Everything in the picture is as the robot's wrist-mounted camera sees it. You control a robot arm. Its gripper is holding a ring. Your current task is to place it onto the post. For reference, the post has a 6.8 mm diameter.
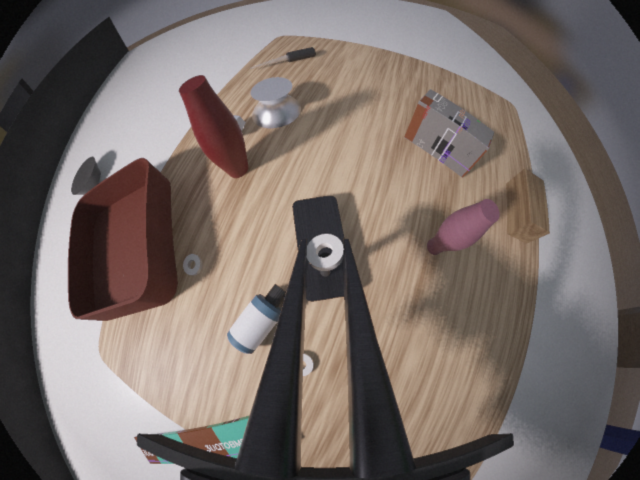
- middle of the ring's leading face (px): (325, 254)
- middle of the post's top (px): (325, 258)
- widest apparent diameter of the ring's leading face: 37 px
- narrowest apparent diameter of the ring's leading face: 32 px
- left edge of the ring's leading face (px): (308, 255)
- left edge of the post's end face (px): (319, 258)
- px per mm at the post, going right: 2.0
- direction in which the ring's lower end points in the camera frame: [0.17, 0.52, 0.84]
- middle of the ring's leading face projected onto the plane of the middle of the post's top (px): (325, 257)
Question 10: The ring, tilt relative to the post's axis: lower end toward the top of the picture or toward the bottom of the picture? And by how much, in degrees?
Hard to tell from this view: probably between 6° down and 36° down. I'd look again from closer, or from another side.
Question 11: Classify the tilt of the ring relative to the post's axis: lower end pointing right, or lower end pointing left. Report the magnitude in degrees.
Can't tell exactly from this view: somewhere between 5° right and 34° right. I'd look again from closer, or from another side.
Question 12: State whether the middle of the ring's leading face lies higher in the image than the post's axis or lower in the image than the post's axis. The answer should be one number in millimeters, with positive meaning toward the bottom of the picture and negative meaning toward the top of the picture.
-1
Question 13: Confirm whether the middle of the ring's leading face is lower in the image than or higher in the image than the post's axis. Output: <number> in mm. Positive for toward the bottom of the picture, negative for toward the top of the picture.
-1
